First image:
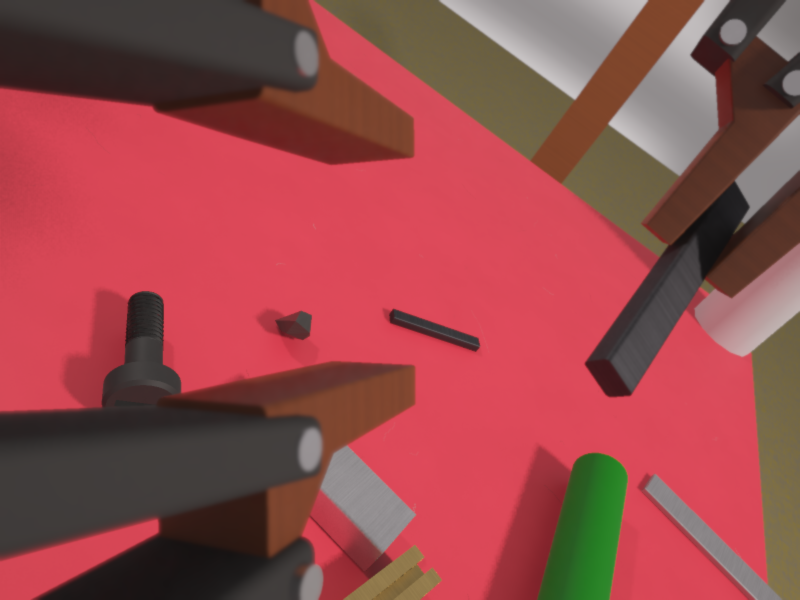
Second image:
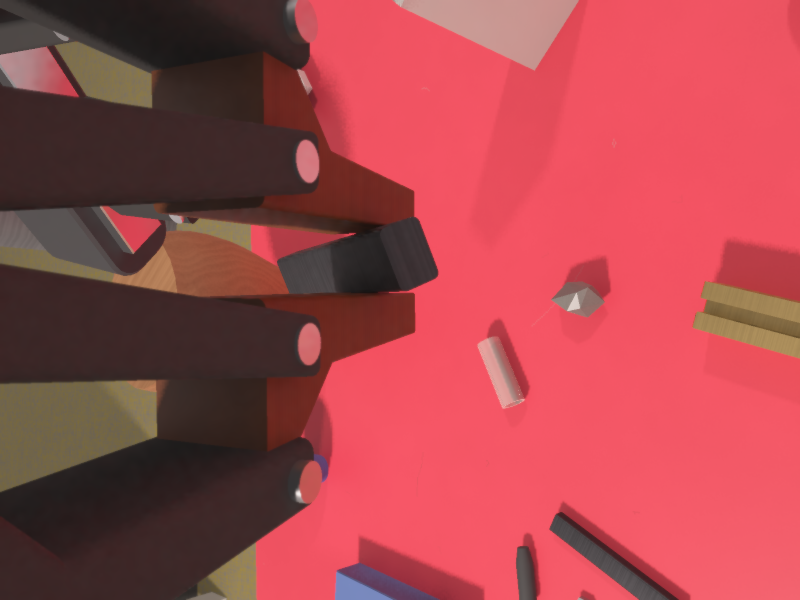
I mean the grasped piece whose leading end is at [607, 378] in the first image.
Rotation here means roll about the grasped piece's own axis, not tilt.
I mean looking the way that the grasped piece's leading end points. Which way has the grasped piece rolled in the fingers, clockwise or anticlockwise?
Anticlockwise
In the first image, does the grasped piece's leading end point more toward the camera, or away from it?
Toward
